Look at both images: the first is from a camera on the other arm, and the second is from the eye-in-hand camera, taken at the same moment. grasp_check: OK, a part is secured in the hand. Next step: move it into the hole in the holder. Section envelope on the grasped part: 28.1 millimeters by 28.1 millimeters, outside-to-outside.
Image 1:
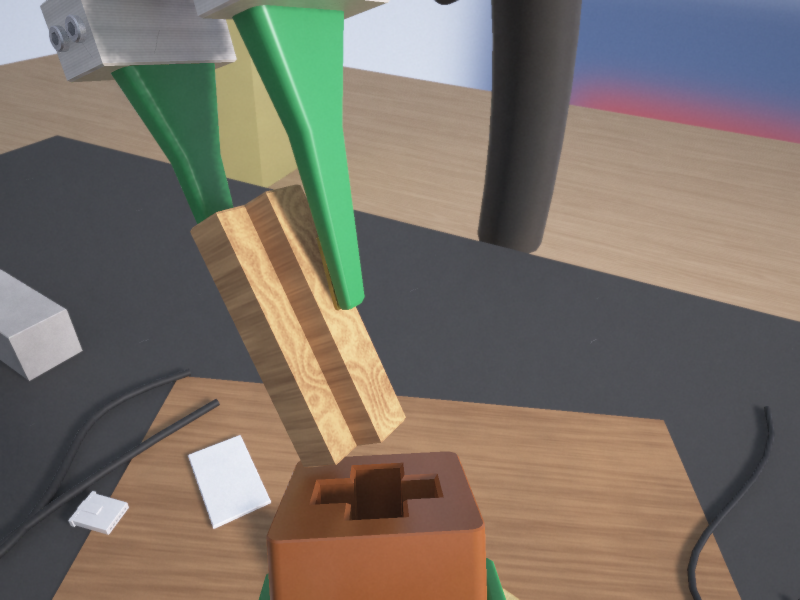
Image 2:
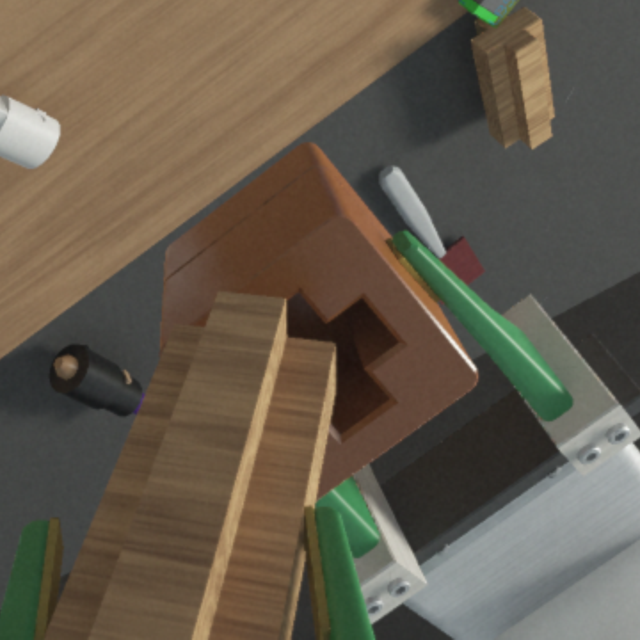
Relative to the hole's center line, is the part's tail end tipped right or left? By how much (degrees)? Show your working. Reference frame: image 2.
Tip at (255, 356)
50 mm back along its center line: (177, 621)
If it were straight, that would be at (283, 552)
The difference has a component of 122.7 px left
At about 7.88 px/mm, that's 122.7 / 7.88 = 15.6 mm
Its tail end leans asin(15.6 / 50) = 18° that way, so its tip points right
Answer: left, 18°
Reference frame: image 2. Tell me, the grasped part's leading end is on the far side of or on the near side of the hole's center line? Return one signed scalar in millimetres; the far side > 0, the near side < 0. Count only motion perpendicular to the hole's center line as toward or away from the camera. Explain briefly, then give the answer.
Image 2: tip at (255, 356), hole at (320, 367)
Image 1: tip at (354, 436), hole at (377, 488)
Let g be the gap along the axis, d the offset away from image 2's camera, and s the offset to the right in image 2
s ≈ -11.1 mm
In image 2 it looks -4.7 mm out along the axis: 0.5 g + 0.87 d + 0.05 s = -4.7
In image 1 it looks 13.0 mm out along the axis: 0.92 g - 0.35 d - 0.19 s = 13.0
Solving: g = 8.2 mm, d = -9.5 mm
Answer: -9.5
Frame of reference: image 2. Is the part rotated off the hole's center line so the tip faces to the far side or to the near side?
near side
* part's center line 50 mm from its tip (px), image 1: (272, 261)
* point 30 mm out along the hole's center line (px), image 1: (371, 363)
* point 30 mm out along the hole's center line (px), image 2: (347, 463)
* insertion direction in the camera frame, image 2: [-0.04, -0.23, 0.97]
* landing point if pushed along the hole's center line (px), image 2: (252, 334)
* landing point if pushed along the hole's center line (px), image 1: (356, 467)
